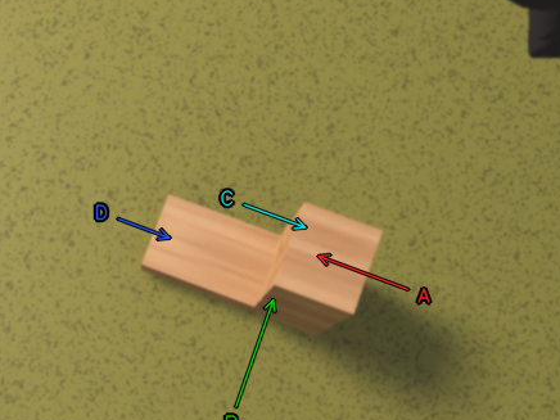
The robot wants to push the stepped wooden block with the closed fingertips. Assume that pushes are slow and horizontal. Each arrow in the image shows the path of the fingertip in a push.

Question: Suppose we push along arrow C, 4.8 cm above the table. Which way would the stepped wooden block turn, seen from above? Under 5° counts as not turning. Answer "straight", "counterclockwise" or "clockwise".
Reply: clockwise

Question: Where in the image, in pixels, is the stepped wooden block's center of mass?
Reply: [283, 268]

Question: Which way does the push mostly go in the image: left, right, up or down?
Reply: right

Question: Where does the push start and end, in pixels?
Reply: From [243, 204] to [305, 227]
